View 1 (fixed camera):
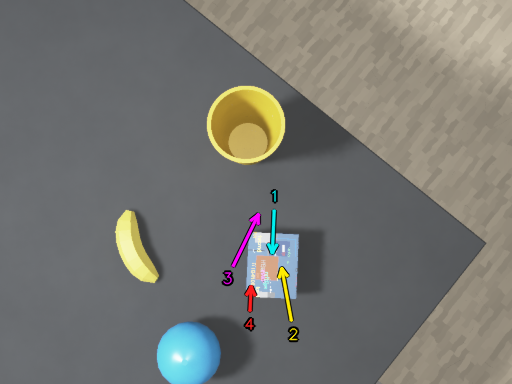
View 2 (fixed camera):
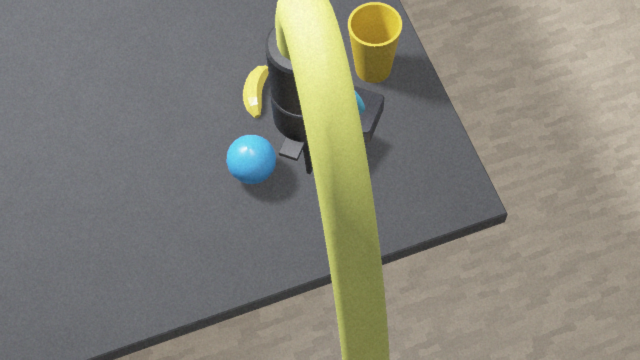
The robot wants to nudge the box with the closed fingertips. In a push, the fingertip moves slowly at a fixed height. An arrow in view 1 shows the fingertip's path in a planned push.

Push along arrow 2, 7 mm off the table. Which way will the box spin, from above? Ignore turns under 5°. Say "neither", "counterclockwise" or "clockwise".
counterclockwise
